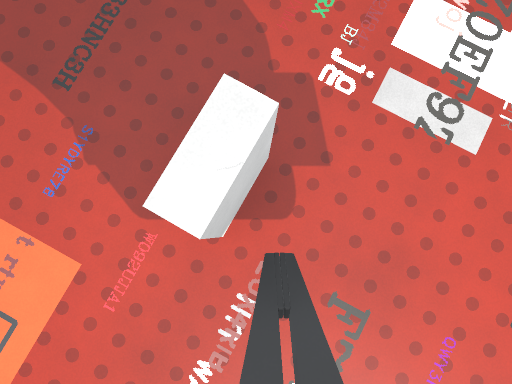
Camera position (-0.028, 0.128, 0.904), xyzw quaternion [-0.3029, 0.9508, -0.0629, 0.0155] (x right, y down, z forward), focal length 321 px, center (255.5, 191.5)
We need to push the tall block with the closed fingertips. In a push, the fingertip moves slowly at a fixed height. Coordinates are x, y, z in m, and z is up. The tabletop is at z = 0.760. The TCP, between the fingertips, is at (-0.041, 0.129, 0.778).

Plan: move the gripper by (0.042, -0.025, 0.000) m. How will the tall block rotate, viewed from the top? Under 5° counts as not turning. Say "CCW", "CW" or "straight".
CCW
